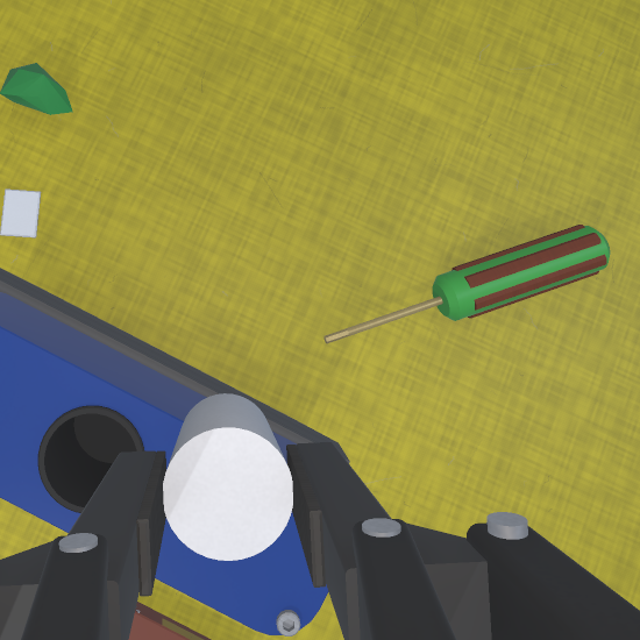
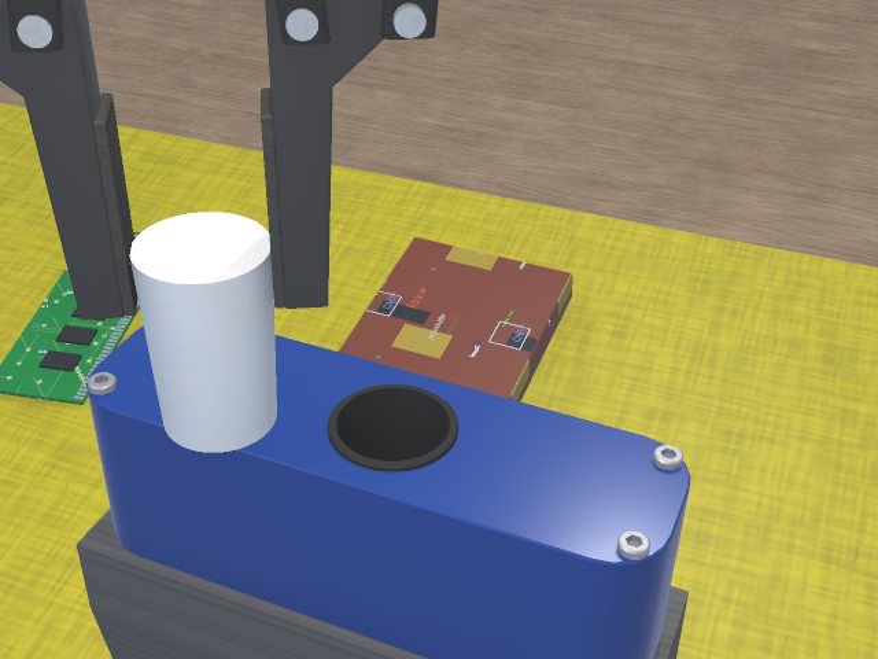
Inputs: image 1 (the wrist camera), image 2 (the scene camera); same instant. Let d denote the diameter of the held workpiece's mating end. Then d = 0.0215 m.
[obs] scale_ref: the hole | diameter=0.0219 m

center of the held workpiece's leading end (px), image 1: (225, 439)
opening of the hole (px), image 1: (91, 460)
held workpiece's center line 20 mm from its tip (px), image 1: (226, 466)
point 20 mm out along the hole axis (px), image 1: (74, 489)
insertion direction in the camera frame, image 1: [-0.01, 0.04, 1.00]
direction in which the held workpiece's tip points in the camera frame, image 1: [-0.01, 0.03, 1.00]
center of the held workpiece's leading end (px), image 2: (220, 415)
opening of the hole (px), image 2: (393, 423)
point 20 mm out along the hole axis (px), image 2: (392, 338)
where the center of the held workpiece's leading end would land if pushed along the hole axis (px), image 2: (224, 454)
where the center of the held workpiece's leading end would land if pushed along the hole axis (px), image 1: (225, 429)
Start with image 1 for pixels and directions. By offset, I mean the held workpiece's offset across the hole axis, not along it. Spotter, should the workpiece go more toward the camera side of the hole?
No
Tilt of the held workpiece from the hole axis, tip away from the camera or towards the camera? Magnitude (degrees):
0°
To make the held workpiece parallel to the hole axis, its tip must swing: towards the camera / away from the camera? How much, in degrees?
0°
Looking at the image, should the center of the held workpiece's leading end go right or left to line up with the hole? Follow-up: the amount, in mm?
28.0 mm left
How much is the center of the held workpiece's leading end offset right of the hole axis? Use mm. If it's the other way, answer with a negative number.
28.0
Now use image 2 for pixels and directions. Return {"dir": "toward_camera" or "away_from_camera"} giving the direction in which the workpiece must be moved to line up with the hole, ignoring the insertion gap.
{"dir": "away_from_camera"}
